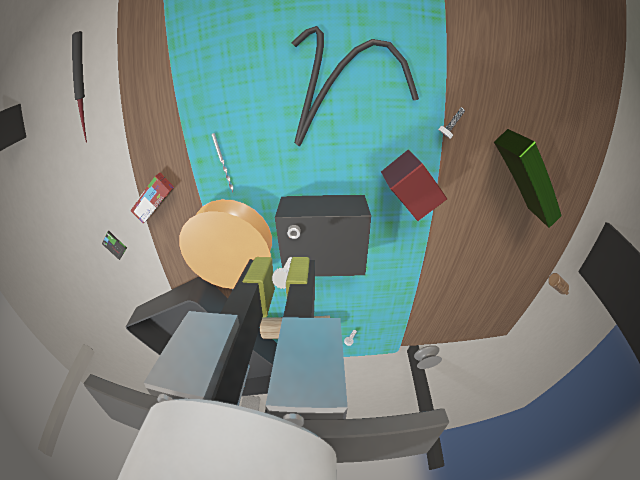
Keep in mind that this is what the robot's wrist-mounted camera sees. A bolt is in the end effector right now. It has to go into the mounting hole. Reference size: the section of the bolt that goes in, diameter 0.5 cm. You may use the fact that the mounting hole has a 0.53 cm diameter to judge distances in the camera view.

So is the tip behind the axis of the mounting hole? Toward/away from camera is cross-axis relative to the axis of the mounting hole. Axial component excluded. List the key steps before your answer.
Tip at [291, 260], mounting hole at [293, 233]
Gap along the axis ≈ 25.4 mm
Pushed straight in, it lands at [294, 238]
Its miss has a component of 4.7 px away from the viewer
Scale that way ≈ 1.1 px/mm
Offset = 4.7 / 1.1 = 4.3 mm
Answer: yes
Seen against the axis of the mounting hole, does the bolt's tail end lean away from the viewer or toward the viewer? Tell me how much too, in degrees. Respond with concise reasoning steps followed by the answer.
Tip at [291, 260]
20 mm back along its center line: [284, 274]
If it were straight, that would be at [288, 281]
The difference has a component of 4.9 px toward the viewer
At about 1.17 px/mm, that's 4.9 / 1.17 = 4.2 mm
Its tail end leans asin(4.2 / 20) = 12° that way, so its tip points away from the viewer
Answer: toward, 12°
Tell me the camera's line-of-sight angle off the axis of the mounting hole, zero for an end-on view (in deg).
34°
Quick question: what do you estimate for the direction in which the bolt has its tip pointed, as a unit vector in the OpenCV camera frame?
[0.13, -0.36, 0.92]
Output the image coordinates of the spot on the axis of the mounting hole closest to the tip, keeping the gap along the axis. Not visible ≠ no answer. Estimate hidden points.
[290, 255]
